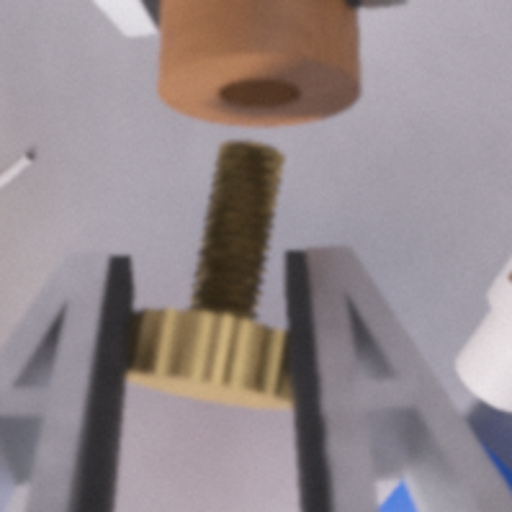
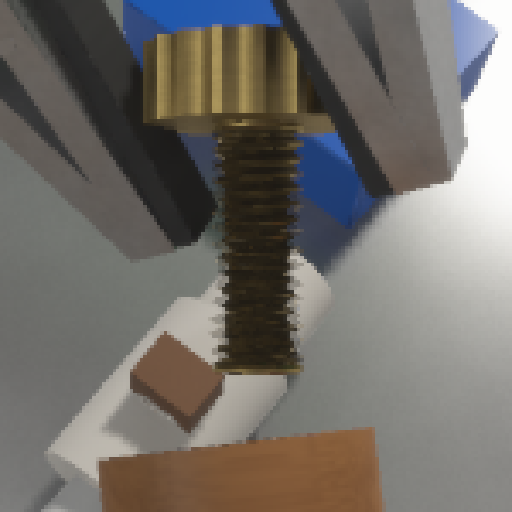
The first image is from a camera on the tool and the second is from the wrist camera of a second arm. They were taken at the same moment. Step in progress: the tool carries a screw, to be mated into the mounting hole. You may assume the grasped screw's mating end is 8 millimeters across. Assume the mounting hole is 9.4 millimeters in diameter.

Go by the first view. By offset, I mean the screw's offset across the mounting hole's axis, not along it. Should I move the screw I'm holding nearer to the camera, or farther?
I should move it nearer.

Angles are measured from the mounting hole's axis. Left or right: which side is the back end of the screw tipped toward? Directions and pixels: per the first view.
Left

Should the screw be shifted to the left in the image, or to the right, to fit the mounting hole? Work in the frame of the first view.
It should be shifted to the right.

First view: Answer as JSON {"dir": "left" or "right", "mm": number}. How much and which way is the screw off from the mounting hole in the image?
{"dir": "left", "mm": 0.8}

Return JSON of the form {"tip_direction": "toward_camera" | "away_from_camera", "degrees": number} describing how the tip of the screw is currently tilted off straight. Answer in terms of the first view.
{"tip_direction": "away_from_camera", "degrees": 2}

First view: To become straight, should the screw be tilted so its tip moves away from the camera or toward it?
It should be tilted so its tip moves toward the camera.
